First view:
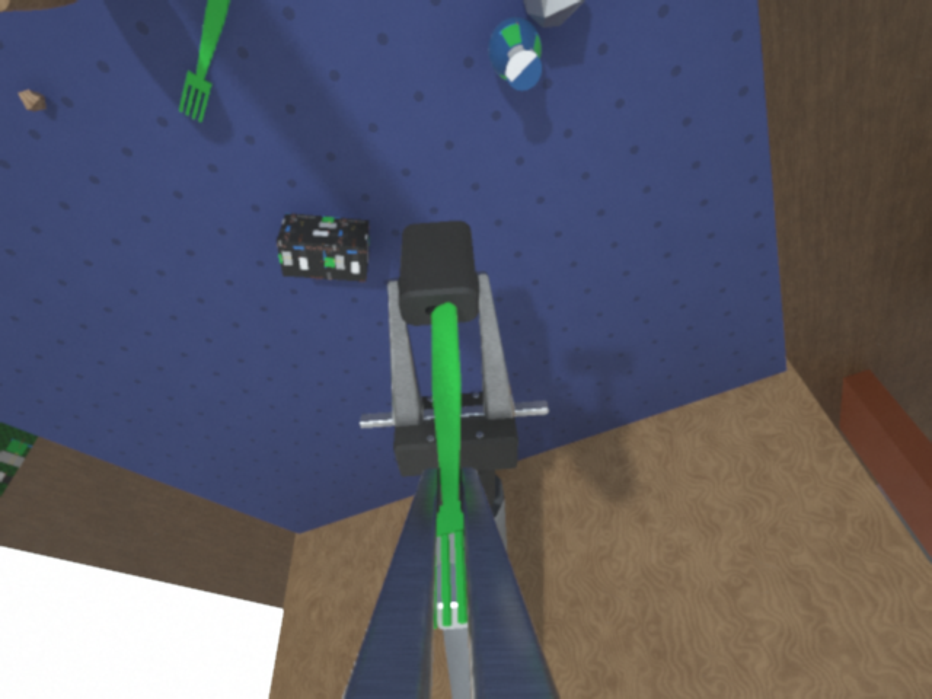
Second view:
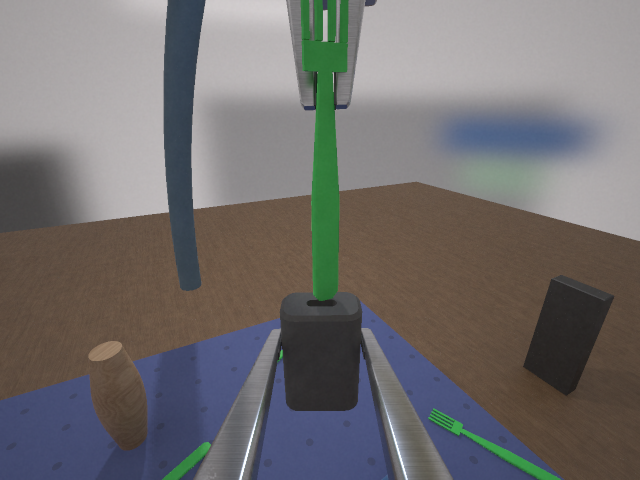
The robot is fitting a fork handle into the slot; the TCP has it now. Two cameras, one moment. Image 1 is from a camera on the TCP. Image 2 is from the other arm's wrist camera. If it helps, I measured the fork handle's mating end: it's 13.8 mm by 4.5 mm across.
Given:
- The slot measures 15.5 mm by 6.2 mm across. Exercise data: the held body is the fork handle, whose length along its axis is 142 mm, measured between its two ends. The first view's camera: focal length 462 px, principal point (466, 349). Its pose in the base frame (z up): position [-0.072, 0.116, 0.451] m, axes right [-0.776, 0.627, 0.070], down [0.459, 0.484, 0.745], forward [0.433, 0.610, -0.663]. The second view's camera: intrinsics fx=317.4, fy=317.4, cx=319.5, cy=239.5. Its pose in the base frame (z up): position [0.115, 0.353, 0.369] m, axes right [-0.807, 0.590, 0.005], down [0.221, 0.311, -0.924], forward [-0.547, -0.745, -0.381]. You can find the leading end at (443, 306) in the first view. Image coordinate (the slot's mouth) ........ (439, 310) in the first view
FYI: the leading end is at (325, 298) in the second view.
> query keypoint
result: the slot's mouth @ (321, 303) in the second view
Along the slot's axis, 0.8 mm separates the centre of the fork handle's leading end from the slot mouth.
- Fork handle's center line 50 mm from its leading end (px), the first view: (446, 384)
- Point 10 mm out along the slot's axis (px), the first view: (440, 323)
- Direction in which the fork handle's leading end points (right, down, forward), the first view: [-0.06, -0.75, 0.66]
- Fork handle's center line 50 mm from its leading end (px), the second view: (325, 205)
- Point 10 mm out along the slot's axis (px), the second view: (321, 286)
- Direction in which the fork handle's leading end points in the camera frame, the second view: [0.01, 0.92, 0.38]
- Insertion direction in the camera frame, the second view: [0.01, 0.92, 0.38]
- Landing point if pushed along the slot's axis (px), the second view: (325, 299)
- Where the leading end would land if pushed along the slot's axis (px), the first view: (443, 305)
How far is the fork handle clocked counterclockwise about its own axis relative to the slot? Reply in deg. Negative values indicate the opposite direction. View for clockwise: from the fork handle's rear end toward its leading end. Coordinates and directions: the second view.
24
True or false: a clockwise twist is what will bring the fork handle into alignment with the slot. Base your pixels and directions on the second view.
True
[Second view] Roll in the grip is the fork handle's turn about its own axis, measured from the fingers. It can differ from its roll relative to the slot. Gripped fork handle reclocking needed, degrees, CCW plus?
-29°
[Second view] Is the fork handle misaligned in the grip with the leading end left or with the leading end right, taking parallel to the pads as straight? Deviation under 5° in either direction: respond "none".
none
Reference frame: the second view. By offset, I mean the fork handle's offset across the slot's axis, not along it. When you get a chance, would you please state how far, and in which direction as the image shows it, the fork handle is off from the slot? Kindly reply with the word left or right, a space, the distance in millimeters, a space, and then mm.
right 2 mm
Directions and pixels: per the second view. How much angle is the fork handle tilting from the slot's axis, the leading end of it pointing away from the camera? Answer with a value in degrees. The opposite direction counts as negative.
0
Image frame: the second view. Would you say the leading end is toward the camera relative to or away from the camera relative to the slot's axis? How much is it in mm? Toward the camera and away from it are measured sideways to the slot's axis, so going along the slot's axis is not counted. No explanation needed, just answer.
Away, 3 mm
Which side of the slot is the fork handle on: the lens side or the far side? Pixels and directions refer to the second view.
the far side
